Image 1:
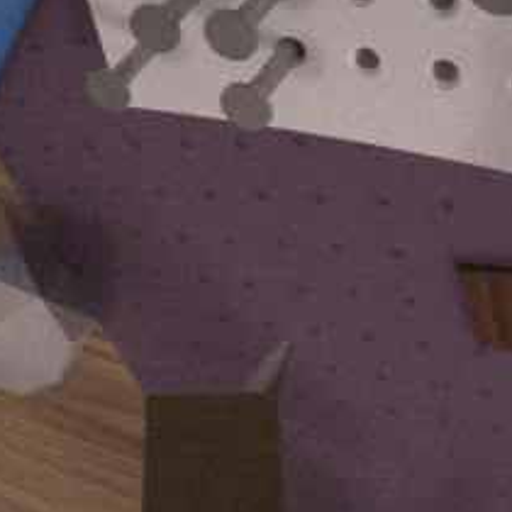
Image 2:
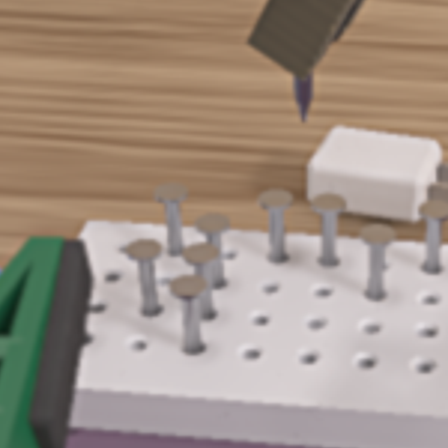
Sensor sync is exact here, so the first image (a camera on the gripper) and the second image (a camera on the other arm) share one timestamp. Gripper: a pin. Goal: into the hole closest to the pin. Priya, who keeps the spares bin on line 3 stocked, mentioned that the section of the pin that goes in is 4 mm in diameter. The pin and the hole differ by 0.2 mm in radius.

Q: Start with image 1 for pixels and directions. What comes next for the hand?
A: It's lined up and straight, so push it straight in.
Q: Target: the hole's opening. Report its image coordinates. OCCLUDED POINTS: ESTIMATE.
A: [442, 73]
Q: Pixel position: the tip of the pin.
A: [288, 340]
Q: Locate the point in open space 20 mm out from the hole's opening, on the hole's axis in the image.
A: [402, 143]
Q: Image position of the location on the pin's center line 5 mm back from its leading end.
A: [270, 371]
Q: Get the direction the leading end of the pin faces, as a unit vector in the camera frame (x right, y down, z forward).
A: [0.46, -0.77, 0.45]
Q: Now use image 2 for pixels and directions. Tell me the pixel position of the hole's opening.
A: [307, 356]
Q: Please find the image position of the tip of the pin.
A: [303, 122]
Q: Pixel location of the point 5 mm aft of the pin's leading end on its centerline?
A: [303, 99]
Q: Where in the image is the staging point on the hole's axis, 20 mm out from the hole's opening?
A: [306, 285]
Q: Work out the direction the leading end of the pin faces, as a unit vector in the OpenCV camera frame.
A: [-0.02, 0.80, 0.60]
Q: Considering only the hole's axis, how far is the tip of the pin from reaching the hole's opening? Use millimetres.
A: 60.2 mm
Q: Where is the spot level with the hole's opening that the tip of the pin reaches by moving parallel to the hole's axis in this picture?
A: [307, 356]
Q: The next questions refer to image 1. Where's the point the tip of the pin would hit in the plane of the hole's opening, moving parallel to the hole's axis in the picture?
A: [441, 73]
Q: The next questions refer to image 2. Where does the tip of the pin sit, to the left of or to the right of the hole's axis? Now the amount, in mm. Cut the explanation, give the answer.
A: left, 0.1 mm
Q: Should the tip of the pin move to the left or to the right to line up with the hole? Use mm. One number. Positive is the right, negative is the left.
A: 0.1
